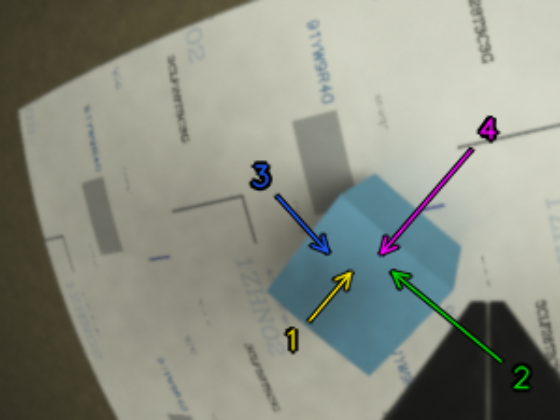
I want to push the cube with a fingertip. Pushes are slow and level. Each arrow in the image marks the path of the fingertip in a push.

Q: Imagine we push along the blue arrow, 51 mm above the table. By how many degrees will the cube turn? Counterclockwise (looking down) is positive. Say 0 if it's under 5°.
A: 0
